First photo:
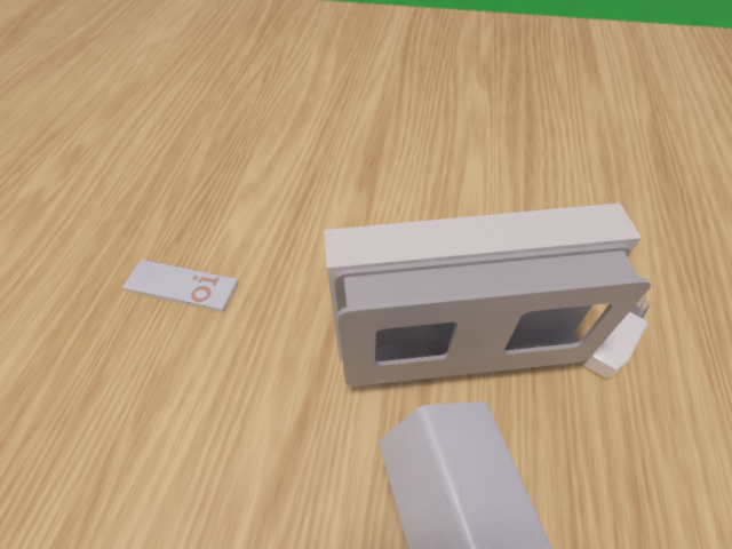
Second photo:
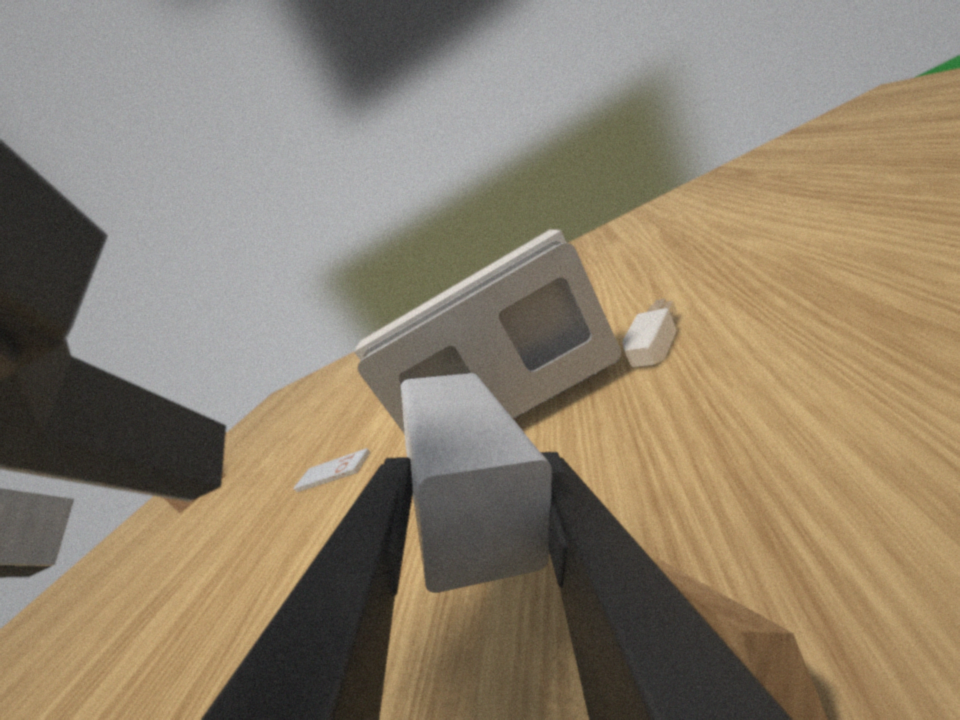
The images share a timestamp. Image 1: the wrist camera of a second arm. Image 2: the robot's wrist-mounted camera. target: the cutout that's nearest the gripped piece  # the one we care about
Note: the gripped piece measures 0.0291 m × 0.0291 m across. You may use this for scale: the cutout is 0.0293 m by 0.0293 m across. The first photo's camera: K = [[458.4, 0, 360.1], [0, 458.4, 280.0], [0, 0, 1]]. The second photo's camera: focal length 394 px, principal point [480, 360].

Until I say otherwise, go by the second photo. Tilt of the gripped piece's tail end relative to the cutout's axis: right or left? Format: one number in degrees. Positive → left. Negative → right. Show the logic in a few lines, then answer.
Tip at [442, 413]
50 mm back along its center line: [471, 485]
If it were straight, that would be at [445, 501]
The difference has a component of 26.3 px right
At about 3.87 px/mm, that's 26.3 / 3.87 = 6.8 mm
Its tail end leans asin(6.8 / 50) = 8° that way, so its tip points left
=> -8

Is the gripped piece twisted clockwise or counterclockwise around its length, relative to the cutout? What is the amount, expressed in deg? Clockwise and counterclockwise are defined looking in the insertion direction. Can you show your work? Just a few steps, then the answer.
Across its tip, its midline runs from [403, 417] to [479, 408]
Matched to the cutout, that would run from [409, 434] to [474, 392]
So it's rolled about 29° clockwise
=> 29° clockwise

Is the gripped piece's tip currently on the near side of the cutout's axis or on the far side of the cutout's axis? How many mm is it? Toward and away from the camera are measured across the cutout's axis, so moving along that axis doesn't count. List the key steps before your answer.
The second photo: tip at [442, 413], cutout at [441, 385]
The first photo: tip at [432, 422], cutout at [414, 345]
Let g be the gap along the axis, d the offset away from the second photo's camera, and s the offset to the right in the second photo
s ≈ 0.0 mm
In the second photo it looks 10.2 mm out along the axis: 0.39 g + 0.92 d = 10.2
In the first photo it looks 26.1 mm out along the axis: 0.89 g + 0.35 d + 0.28 s = 26.1
Solving: g = 30.0 mm, d = -1.6 mm
=> 1.6 mm to the near side

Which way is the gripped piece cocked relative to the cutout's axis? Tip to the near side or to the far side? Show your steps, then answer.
Tip at [442, 413]
50 mm back along its center line: [471, 485]
If it were straight, that would be at [445, 501]
The difference has a component of 12.7 px to the near side
At about 3.2 px/mm, that's 12.7 / 3.2 = 4.0 mm
Its tail end leans asin(4.0 / 50) = 5° that way, so its tip points to the far side
=> Far side

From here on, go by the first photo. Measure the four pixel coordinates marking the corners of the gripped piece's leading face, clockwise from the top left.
[375, 443], [420, 405], [490, 401], [441, 436]

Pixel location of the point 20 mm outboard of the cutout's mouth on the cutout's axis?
[424, 396]

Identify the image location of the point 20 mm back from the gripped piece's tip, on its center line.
[454, 484]

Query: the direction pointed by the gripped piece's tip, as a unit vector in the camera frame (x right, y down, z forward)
[-0.26, -0.78, 0.57]

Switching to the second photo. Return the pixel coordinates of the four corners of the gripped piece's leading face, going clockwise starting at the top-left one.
[400, 380], [478, 372], [480, 442], [406, 453]

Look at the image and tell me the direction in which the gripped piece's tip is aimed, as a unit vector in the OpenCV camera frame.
[-0.24, -0.25, 0.94]

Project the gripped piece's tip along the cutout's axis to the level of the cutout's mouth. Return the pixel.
[441, 382]

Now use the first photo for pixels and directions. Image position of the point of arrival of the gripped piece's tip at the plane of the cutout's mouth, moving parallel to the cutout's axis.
[416, 343]
